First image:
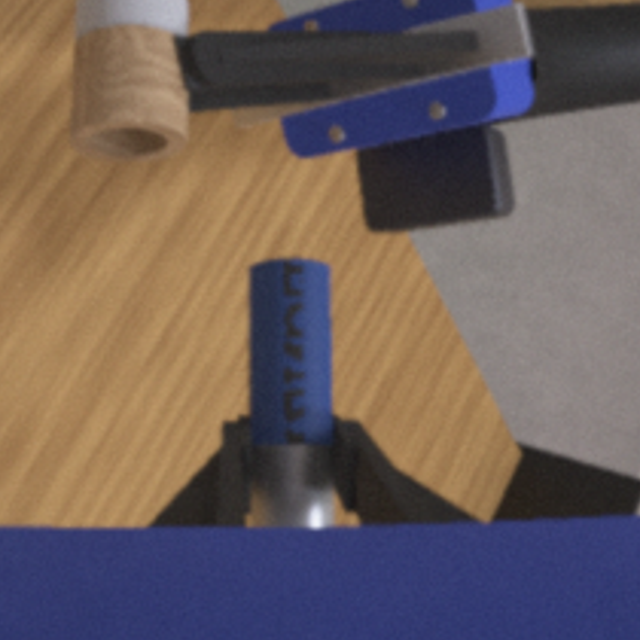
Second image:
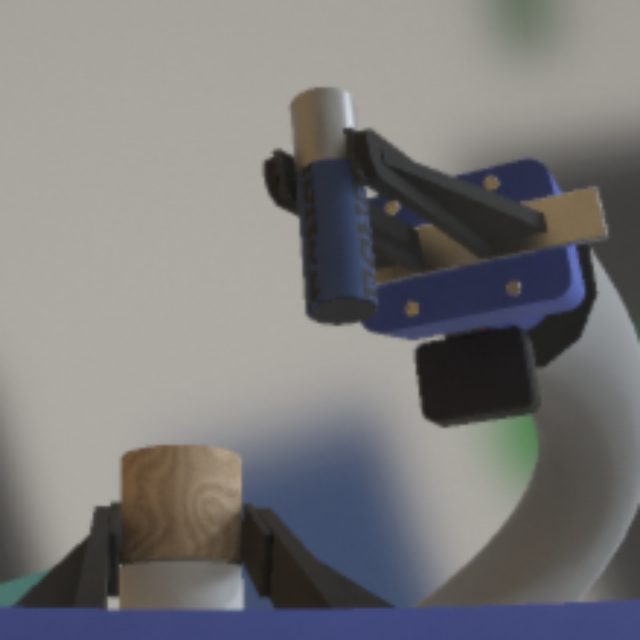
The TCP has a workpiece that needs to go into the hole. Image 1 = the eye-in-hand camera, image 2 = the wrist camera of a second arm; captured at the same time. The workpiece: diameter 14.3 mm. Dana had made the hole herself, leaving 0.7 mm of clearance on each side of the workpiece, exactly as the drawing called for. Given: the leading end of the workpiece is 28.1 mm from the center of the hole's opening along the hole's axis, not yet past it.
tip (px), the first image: (289, 266)
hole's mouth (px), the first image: (128, 142)
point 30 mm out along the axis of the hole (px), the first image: (126, 294)
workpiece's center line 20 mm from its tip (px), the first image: (290, 381)
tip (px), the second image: (342, 312)
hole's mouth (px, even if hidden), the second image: (180, 459)
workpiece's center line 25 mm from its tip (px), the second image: (332, 201)
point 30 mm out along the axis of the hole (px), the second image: (180, 312)
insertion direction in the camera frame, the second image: [0.00, 0.97, -0.22]
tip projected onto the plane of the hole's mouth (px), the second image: (349, 452)
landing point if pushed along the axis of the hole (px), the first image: (284, 116)

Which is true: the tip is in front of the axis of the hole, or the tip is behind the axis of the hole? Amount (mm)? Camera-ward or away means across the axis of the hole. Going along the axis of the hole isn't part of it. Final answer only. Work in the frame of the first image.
in front, 12.7 mm

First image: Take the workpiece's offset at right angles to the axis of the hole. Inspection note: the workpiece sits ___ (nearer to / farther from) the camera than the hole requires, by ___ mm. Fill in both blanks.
Nearer to, 12.7 mm
